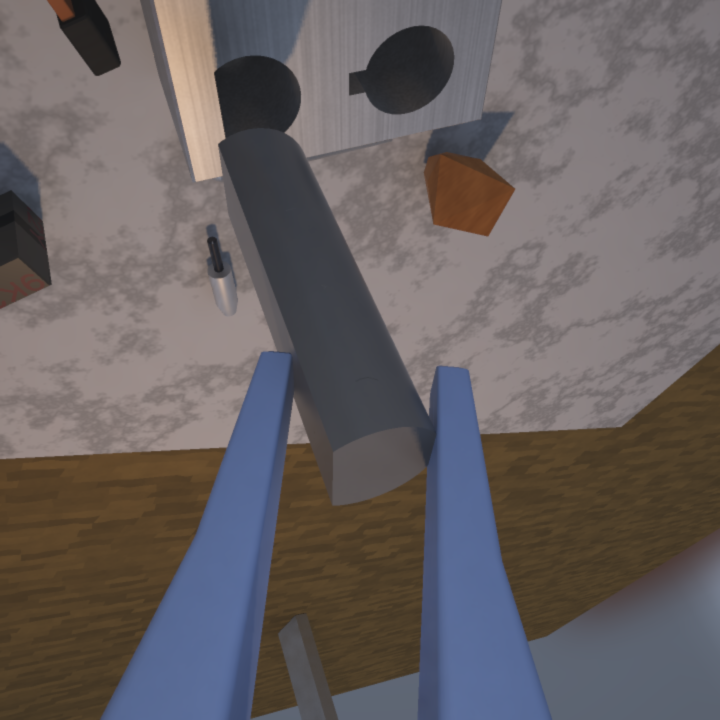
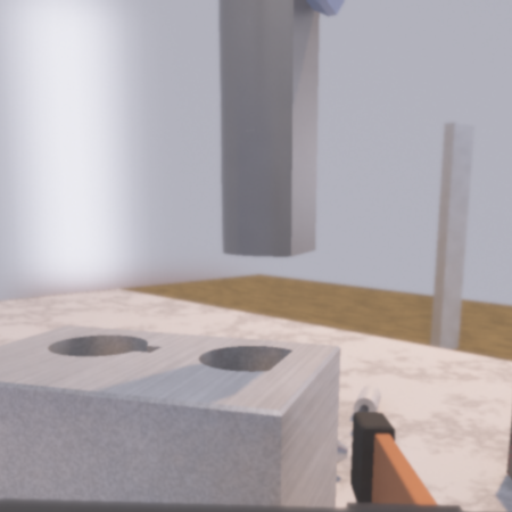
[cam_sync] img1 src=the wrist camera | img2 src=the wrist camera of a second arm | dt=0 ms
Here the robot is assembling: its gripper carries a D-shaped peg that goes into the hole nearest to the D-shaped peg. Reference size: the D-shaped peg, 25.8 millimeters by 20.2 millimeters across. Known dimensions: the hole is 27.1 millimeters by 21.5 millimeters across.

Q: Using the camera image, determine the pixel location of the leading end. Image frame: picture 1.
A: (254, 175)
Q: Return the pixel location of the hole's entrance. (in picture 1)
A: (250, 104)
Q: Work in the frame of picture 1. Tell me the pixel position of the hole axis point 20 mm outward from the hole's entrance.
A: (271, 152)
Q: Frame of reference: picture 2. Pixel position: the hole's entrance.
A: (252, 357)
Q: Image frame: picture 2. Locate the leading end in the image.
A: (275, 252)
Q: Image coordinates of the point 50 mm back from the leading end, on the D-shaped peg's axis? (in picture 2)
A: (275, 30)
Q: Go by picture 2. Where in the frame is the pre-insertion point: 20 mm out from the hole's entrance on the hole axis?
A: (252, 279)
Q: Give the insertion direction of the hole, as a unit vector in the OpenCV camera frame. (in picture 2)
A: [-0.02, 0.98, 0.21]
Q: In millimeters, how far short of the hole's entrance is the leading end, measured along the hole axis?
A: 27 mm
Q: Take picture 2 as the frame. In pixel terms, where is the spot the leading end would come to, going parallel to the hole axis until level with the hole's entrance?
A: (274, 360)
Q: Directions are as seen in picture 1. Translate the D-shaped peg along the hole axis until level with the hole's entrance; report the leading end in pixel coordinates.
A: (227, 107)
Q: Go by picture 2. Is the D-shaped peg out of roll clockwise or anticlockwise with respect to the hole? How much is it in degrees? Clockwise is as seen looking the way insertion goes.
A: clockwise, 2 degrees
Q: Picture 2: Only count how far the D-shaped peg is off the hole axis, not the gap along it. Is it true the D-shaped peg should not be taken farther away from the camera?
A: No
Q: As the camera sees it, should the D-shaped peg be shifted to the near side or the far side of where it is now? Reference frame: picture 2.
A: the far side
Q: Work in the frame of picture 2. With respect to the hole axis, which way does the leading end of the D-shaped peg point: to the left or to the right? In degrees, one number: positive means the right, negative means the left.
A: 0
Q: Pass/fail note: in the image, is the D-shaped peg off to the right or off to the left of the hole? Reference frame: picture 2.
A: Off to the right
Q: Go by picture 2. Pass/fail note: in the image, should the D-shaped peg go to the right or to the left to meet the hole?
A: To the left
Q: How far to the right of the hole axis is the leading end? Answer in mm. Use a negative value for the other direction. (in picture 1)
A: -6
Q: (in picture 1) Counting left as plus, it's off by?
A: 6 mm
